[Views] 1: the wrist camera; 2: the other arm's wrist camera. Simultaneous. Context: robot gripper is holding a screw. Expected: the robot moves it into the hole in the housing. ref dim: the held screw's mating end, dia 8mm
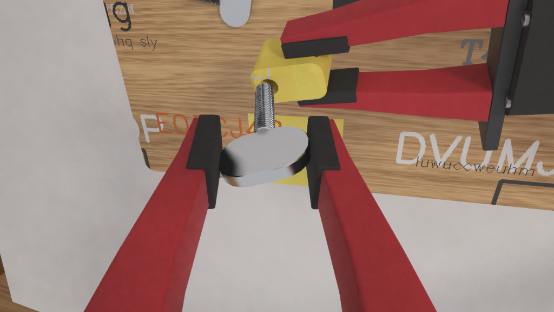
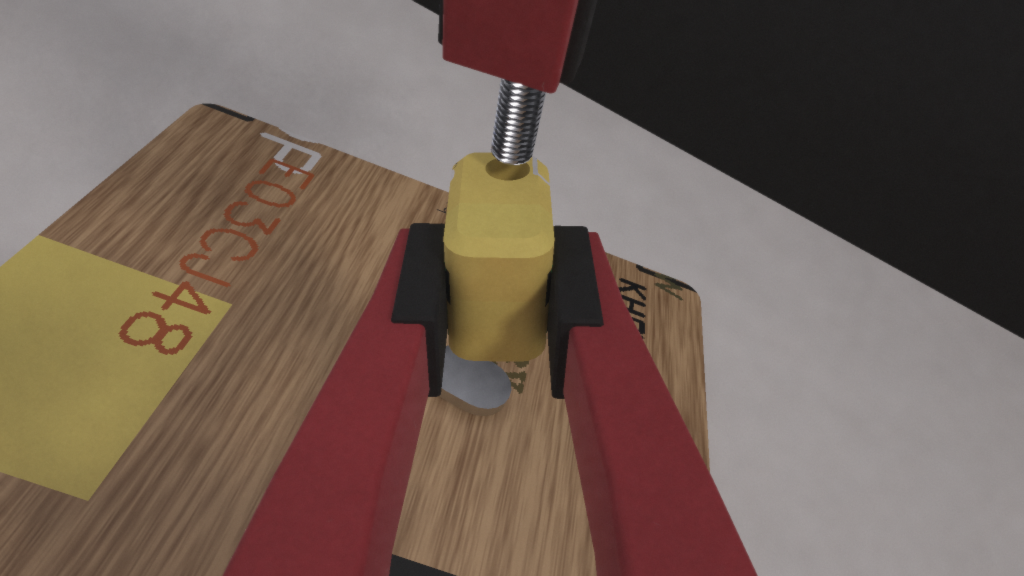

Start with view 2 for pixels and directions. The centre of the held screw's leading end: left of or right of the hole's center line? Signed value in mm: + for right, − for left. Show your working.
Leading end at (511, 151), hole at (507, 168)
Gap along the axis ≈ 3.0 mm
Pushed straight in, it lands at (511, 165)
Its miss has a component of 3.5 px right
Scale that way ≈ 5.4 px/mm
Offset = 3.5 / 5.4 = 0.6 mm
Final answer: 0.6
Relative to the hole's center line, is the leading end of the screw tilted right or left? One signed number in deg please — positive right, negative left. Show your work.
Leading end at (511, 151)
10 mm back along its center line: (519, 108)
If it were straight, that would be at (513, 100)
The difference has a component of 6.4 px right
At about 5.8 px/mm, that's 6.4 / 5.8 = 1.1 mm
Its back end leans asin(1.1 / 10) = 6° that way, so its leading end points left
Final answer: -6
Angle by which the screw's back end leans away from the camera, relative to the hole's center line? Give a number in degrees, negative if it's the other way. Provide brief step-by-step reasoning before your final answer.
If it were straight, the screw would be seen about 61° from end-on
It's seen about 47° from end-on
Its back end leans 61 - 47 = 14° towards the camera, so its leading end points away from the camera
Final answer: -14
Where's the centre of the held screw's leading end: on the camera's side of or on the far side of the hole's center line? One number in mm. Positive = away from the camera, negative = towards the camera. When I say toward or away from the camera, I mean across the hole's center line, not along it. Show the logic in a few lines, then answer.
View 2: leading end at (511, 151), hole at (507, 168)
View 1: leading end at (264, 90), hole at (268, 87)
Let g be the gap along the axis, d the offset away from view 2's camera, and s the offset to the right in view 2
s ≈ 0.6 mm
In view 2 it looks 3.1 mm out along the axis: 0.86 g + 0.51 d = 3.1
In view 1 it looks -1.3 mm across the axis (right is positive): -0.86 d - 0.5 s = -1.3
Solving: g = 2.9 mm, d = 1.2 mm
Final answer: 1.2
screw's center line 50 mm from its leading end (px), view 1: (264, 167)
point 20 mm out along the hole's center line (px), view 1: (258, 118)
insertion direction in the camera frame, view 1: [0.19, -0.74, 0.65]
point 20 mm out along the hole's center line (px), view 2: (510, 63)
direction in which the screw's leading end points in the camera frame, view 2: [-0.13, 0.57, 0.81]
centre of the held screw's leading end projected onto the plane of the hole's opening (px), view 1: (266, 86)
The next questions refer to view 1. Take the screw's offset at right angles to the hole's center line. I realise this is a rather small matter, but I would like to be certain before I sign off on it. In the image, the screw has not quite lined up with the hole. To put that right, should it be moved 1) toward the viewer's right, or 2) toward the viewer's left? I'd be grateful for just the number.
1
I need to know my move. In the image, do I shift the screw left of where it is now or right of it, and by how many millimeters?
Right of it, 1.3 mm
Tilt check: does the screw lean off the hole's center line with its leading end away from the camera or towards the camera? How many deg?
away, 13°
